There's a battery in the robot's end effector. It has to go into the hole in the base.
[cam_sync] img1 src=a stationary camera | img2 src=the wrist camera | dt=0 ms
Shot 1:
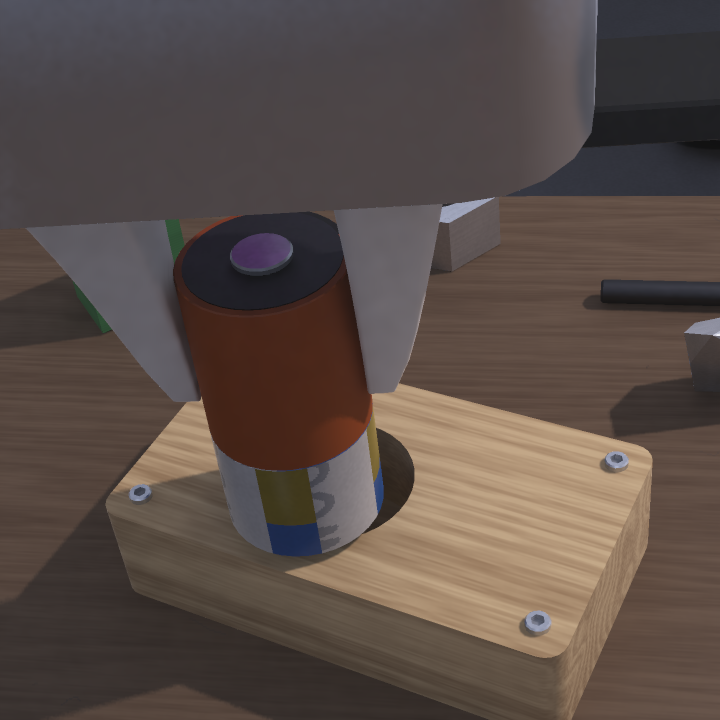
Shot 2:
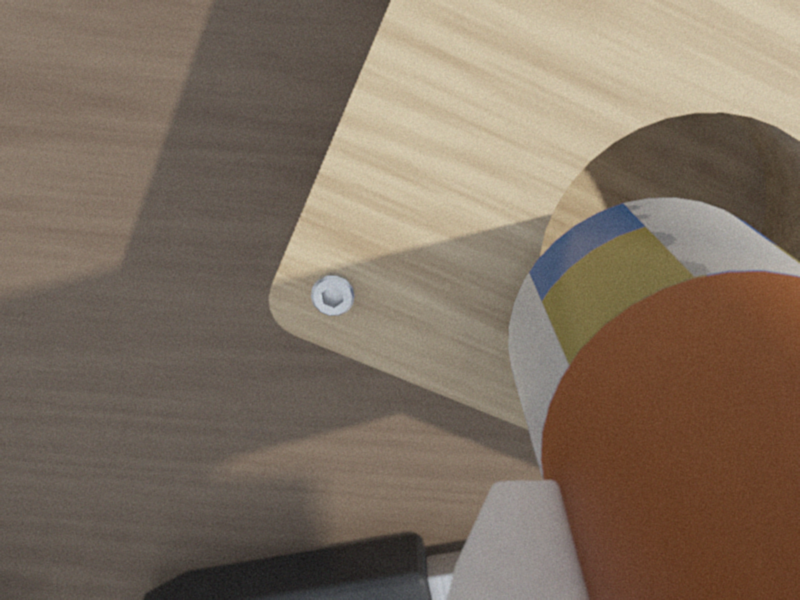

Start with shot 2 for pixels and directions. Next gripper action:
Move the battery 3.9 mm to the right and 6.0 mm toward the top of the picture. Then guide it straight in.
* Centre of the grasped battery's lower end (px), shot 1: (306, 498)
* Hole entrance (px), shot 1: (332, 478)
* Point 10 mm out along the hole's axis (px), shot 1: (325, 436)
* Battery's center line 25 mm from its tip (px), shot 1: (286, 387)
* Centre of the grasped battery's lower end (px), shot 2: (648, 333)
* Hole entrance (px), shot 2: (691, 266)
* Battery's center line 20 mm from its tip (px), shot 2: (724, 444)
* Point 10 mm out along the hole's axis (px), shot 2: (730, 306)
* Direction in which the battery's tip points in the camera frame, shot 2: [0.00, -0.36, 0.93]
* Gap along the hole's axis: 1.6 mm
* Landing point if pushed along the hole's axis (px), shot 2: (643, 326)
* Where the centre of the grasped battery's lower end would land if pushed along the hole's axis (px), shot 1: (307, 505)
